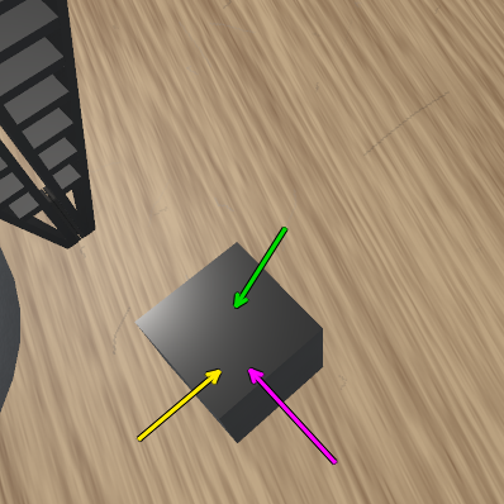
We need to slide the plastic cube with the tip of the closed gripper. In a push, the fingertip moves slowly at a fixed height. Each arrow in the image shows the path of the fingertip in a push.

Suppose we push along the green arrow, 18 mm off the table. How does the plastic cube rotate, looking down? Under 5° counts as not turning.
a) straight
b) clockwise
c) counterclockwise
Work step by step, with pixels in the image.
The push goes from (284, 229) to (236, 305).
In the image, it goes mostly down.
The center of mass is at (237, 346).
The push's line passes left of the center of mass.
Pushing down, left of the center of mass, turns it counterclockwise.
Answer: c
